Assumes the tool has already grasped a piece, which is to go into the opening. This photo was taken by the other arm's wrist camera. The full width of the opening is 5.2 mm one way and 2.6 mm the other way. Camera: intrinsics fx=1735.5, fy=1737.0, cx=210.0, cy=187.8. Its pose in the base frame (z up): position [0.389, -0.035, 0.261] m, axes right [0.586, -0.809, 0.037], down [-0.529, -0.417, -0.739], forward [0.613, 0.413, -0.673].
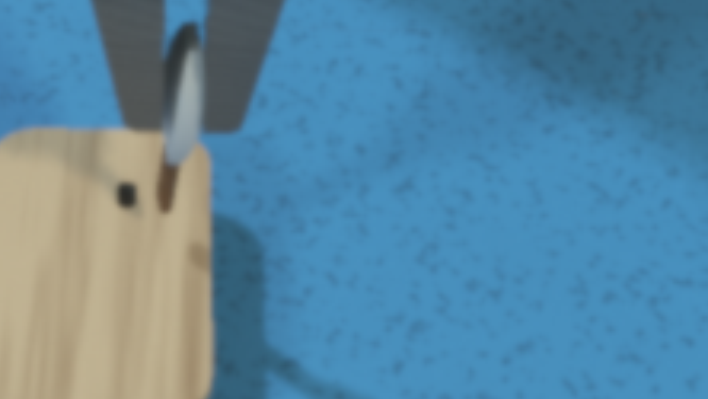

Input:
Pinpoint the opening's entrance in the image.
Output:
(126, 195)
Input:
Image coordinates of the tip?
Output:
(163, 200)
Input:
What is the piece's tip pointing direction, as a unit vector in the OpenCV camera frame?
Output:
[-0.13, 0.62, 0.78]
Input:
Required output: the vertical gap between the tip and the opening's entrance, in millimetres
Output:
6.0
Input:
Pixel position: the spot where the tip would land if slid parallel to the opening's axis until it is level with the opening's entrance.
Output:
(162, 233)
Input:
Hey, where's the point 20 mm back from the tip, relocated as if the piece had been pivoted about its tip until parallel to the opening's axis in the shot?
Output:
(166, 85)
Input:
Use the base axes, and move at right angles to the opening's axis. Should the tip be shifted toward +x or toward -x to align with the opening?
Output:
+x
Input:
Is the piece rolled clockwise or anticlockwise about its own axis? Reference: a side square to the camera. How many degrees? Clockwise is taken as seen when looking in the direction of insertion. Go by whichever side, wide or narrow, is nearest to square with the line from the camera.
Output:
Hard to tell from this view: probably between 8 degrees clockwise and 26 degrees anticlockwise. I'd look again from closer, or from another side.
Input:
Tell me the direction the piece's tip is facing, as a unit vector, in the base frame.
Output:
[0.07, 0.17, -0.98]
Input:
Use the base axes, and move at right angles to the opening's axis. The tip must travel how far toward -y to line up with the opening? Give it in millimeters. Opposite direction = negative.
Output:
-8.6
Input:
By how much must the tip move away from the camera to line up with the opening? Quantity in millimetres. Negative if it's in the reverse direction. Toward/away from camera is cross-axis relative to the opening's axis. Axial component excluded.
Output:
7.6
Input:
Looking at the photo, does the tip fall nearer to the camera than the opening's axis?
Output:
Yes
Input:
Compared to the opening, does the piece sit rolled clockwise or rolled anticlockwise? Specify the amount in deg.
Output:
Unclear from this view: somewhere between 2 degrees clockwise and 32 degrees anticlockwise. A closer look or another angle would help.
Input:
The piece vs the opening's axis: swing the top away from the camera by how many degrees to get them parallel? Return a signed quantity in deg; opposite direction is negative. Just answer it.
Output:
9
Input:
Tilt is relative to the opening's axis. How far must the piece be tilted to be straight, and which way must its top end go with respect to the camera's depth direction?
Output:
9 degrees, top end away from the camera
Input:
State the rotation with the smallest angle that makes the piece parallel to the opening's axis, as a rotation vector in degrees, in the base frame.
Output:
[-10, 4, 0]
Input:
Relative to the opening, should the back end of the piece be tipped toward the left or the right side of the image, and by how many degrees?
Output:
Toward the left side, 5 degrees
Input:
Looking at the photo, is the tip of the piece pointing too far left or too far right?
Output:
It's pointing too far left.
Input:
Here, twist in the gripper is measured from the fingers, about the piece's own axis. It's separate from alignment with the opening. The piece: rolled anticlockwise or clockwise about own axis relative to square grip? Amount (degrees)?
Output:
Can't tell exactly from this view: somewhere between 16 degrees clockwise and 18 degrees anticlockwise. A closer look or another angle would help.
